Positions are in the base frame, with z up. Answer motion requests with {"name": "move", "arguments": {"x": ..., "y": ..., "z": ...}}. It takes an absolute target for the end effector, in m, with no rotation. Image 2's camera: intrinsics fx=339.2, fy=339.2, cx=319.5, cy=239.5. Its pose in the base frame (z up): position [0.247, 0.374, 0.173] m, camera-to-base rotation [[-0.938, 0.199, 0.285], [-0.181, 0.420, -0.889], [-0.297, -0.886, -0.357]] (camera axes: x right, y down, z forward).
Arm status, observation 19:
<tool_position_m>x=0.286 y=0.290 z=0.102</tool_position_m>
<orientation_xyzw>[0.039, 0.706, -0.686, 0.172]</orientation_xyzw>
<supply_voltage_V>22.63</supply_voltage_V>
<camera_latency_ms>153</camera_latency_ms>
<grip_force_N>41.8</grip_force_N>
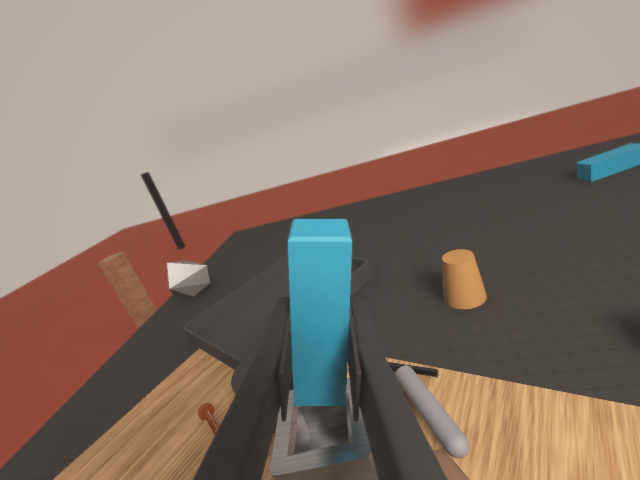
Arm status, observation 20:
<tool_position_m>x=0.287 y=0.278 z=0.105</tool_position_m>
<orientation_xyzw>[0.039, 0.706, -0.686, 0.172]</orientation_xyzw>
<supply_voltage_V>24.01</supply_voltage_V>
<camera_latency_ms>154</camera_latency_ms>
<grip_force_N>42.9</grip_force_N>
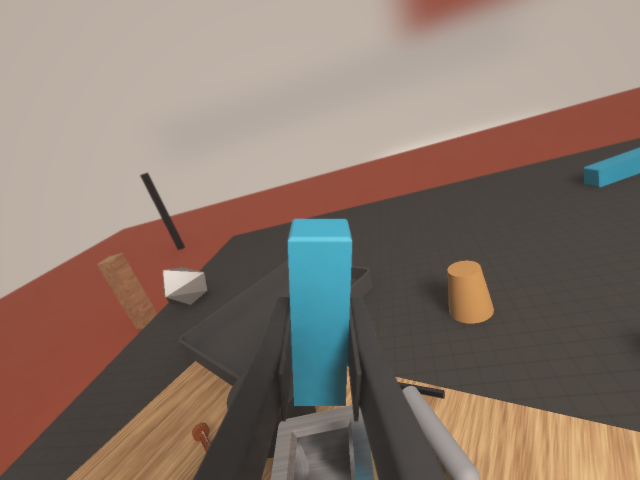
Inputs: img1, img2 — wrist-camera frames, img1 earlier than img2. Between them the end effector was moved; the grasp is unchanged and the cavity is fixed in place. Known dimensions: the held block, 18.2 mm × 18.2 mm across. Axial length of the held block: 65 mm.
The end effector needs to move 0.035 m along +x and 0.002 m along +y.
{"name": "move", "arguments": {"x": 0.322, "y": 0.280, "z": 0.105}}
